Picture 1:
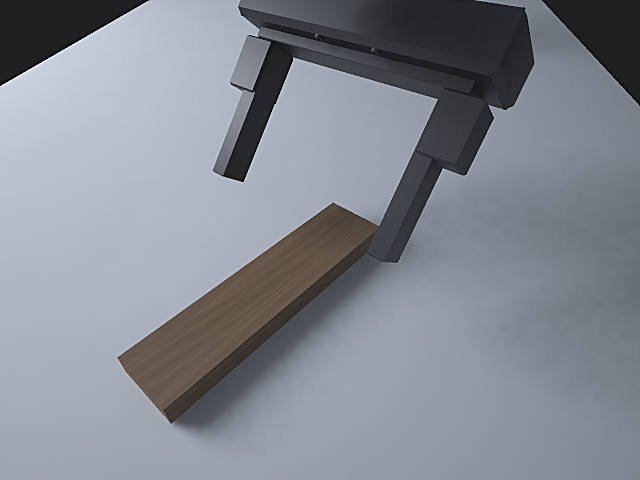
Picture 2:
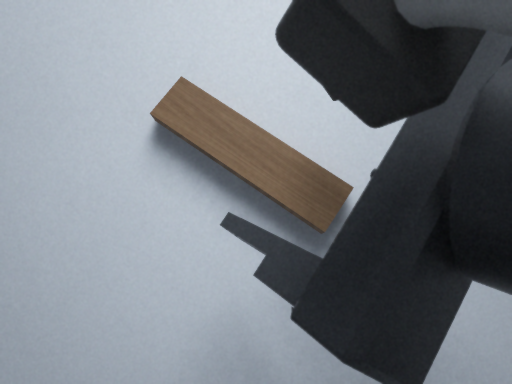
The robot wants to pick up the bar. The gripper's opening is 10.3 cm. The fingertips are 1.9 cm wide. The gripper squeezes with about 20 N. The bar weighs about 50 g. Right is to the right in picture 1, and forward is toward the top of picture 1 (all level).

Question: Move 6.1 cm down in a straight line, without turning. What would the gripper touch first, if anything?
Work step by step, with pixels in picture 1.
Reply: Path of the gripper's tip: (296, 213) to (301, 287)
Height above the table: 4.5 cm to -1.6 cm
After 4.0 cm, a finger hits the table at (250, 230).
Answer: The table
